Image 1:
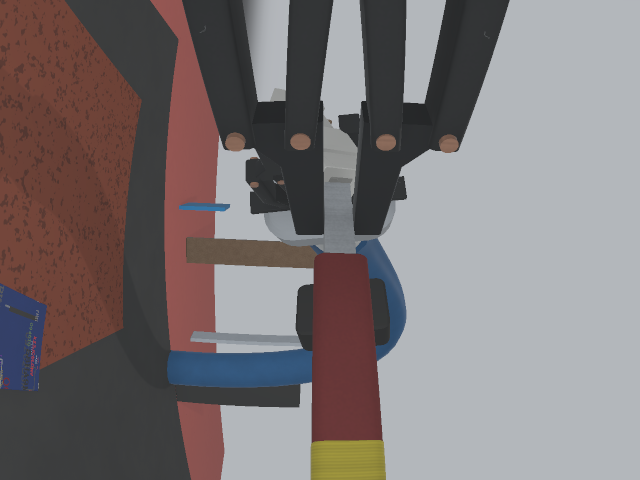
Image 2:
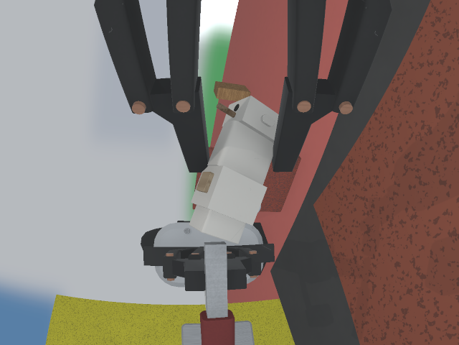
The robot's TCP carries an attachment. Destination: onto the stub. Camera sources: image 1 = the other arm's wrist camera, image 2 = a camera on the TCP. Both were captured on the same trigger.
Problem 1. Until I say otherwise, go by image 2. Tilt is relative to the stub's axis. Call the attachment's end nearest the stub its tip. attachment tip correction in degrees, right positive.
21
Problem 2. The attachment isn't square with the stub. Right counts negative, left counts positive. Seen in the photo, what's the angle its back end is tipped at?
-21°
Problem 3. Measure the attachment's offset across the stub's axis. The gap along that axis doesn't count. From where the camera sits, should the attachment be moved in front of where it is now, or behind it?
behind
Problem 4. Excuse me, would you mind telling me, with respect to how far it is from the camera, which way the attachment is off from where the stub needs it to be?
Too near the camera
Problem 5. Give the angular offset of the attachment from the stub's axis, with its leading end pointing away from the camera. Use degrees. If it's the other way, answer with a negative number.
-5
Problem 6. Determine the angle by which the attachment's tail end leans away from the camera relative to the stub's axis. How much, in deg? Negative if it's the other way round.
+5
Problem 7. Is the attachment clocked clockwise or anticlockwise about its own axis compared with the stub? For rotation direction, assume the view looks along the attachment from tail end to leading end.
Anticlockwise
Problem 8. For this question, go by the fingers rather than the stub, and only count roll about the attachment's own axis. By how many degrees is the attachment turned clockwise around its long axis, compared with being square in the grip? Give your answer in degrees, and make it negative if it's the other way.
-32
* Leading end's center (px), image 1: (338, 184)
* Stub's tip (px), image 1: (336, 189)
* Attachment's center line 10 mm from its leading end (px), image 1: (328, 168)
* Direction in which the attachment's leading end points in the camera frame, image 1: [0.38, 0.73, -0.57]
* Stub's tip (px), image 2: (215, 243)
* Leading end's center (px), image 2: (213, 234)
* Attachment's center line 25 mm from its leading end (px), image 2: (233, 179)
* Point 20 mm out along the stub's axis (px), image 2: (214, 196)
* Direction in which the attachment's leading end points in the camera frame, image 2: [-0.35, 0.92, -0.19]
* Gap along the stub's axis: 0.0039 m
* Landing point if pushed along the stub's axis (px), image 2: (213, 243)
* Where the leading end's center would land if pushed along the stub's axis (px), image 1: (338, 191)
